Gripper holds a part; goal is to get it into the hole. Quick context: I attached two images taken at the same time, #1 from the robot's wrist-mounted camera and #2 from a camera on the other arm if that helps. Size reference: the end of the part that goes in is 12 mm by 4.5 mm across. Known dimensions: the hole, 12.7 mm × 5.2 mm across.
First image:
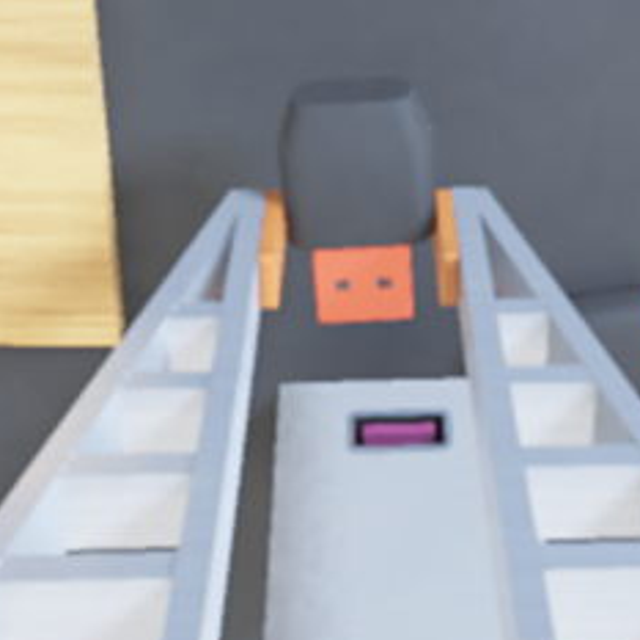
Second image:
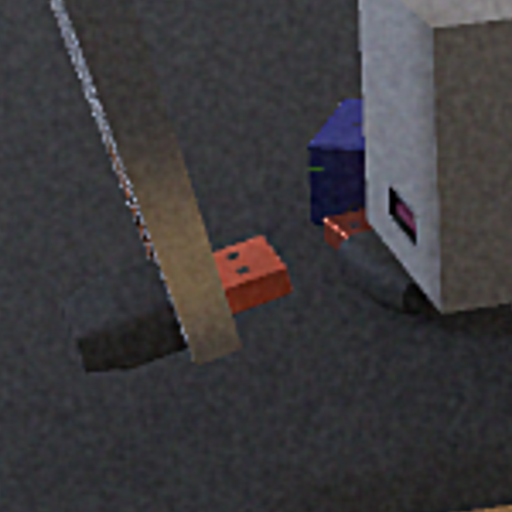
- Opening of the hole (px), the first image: (399, 430)
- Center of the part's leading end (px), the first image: (366, 310)
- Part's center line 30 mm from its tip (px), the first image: (352, 104)
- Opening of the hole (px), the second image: (402, 214)
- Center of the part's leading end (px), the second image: (277, 263)
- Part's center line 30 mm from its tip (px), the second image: (84, 333)
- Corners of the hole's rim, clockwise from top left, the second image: (388, 183), (415, 214), (416, 247), (389, 214)
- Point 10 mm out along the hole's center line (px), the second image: (339, 224)
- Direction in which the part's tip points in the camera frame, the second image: [0.94, -0.29, 0.20]
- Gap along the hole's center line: 20.9 mm
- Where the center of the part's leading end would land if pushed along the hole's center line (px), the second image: (412, 243)
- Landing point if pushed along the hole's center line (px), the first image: (368, 414)

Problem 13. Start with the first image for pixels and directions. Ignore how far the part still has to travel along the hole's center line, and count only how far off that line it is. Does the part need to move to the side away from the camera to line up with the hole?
No

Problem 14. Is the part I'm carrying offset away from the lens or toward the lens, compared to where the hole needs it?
It's offset away from the lens.

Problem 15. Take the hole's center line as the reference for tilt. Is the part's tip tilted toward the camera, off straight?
Yes.

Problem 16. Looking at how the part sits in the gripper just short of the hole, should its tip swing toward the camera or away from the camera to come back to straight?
Its tip should swing 11° away from the camera.

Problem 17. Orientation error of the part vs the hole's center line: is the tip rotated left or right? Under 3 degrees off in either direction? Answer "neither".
neither

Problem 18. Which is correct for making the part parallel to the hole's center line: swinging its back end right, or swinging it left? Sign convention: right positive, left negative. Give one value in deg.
2
